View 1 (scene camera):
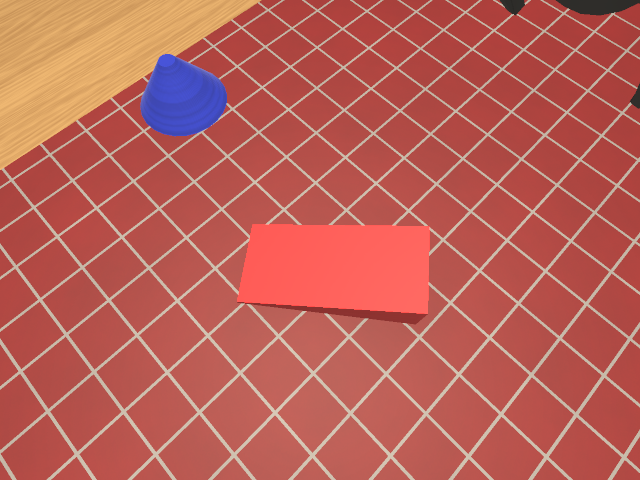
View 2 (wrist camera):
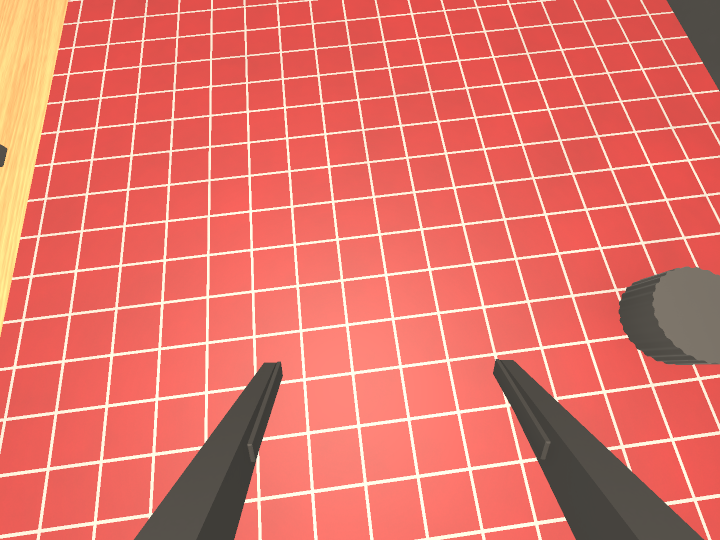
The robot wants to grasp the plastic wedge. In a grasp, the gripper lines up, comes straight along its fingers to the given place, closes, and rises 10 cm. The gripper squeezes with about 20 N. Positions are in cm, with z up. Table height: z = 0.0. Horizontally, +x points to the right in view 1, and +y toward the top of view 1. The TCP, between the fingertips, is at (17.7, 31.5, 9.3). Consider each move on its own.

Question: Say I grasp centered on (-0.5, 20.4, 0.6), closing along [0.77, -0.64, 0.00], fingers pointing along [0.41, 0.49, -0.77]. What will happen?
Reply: It slips out as the fingers close.

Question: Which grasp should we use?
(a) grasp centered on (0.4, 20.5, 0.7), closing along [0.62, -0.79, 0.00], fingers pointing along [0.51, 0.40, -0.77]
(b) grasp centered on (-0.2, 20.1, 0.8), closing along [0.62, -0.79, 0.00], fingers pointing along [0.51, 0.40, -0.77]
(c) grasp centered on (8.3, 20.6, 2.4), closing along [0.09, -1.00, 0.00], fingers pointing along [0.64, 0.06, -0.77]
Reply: (c)

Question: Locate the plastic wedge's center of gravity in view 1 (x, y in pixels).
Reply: (355, 270)

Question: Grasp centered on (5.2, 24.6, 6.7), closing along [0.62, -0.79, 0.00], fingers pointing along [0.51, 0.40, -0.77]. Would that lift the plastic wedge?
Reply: No

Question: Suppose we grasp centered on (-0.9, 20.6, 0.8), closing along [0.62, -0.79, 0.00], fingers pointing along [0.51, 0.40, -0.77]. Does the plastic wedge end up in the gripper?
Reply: No

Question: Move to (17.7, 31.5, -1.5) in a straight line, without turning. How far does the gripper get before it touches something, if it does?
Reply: About 9.1 cm

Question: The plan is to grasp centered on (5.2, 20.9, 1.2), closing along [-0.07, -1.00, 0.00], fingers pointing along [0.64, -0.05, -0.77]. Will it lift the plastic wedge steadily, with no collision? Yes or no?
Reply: Yes

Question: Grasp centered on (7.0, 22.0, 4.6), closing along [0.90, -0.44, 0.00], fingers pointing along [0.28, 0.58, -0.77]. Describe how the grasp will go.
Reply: The fingers miss it, and close on air.

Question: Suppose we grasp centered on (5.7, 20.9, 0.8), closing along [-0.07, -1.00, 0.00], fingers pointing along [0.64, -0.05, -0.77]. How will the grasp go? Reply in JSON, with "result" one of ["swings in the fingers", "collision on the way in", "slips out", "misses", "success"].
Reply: {"result": "success"}

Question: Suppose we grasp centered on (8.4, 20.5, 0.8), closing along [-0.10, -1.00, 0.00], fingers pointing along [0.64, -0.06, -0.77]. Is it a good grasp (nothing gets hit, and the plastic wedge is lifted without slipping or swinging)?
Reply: Yes.

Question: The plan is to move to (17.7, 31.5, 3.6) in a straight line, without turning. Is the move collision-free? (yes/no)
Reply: yes
